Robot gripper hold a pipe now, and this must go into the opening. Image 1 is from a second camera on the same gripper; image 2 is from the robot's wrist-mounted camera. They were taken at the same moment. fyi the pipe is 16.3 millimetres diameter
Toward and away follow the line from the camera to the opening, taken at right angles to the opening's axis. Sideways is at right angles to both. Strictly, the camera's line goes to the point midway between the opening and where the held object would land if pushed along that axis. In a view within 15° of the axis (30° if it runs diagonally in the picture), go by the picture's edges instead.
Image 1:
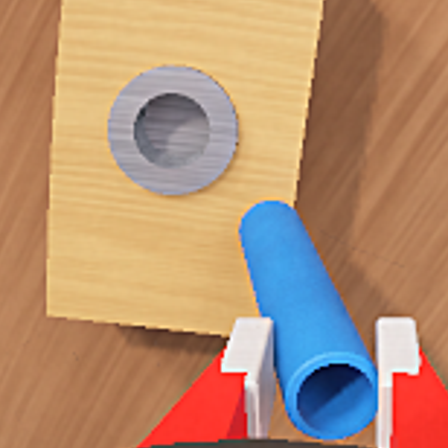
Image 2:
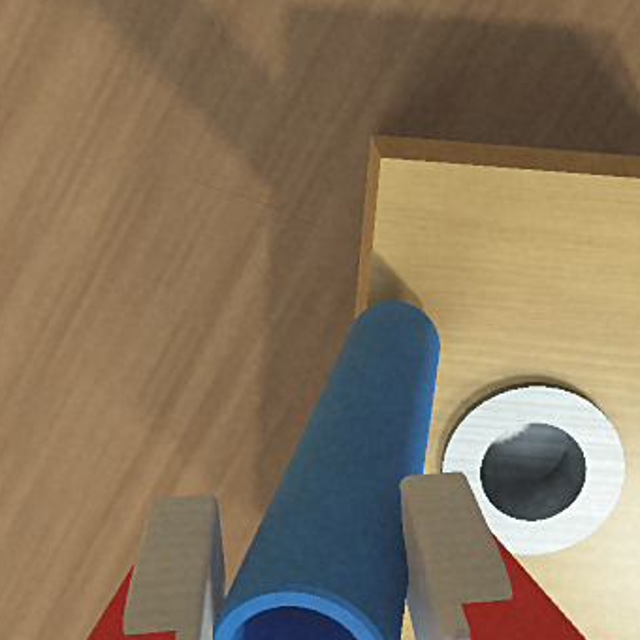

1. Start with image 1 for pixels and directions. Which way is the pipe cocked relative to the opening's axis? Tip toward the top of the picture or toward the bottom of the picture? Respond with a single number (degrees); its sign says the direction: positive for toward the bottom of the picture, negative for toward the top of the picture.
-1

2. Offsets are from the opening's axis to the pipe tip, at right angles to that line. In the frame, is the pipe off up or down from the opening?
down

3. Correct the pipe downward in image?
No

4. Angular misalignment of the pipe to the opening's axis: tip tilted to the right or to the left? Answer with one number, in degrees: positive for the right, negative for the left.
-9

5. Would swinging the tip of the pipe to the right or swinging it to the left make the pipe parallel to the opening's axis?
right

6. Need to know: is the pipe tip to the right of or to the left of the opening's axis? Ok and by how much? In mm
right, 24.2 mm

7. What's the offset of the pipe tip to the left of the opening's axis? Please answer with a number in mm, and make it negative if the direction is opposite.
-24.2
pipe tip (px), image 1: (270, 230)
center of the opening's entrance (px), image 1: (171, 131)
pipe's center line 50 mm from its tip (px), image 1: (298, 302)
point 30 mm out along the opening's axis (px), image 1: (150, 154)
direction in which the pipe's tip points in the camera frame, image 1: [-0.20, -0.46, 0.86]
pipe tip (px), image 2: (393, 345)
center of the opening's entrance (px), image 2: (533, 472)
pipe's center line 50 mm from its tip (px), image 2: (358, 465)
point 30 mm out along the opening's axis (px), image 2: (574, 559)
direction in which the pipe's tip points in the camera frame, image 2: [0.17, -0.21, 0.96]
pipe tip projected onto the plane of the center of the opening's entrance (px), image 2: (393, 343)
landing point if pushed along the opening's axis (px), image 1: (270, 229)

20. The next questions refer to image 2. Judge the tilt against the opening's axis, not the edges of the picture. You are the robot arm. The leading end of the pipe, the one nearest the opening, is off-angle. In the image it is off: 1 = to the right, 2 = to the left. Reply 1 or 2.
1
